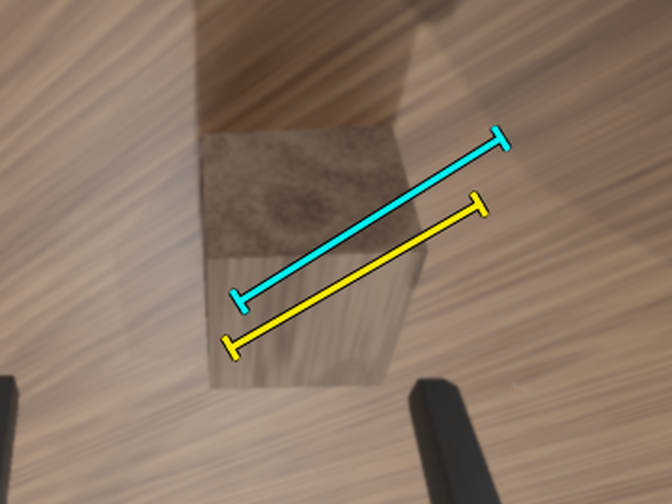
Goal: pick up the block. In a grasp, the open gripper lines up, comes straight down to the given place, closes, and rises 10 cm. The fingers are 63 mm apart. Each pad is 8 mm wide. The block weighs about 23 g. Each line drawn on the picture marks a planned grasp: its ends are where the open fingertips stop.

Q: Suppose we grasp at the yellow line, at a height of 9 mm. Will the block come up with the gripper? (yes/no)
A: no
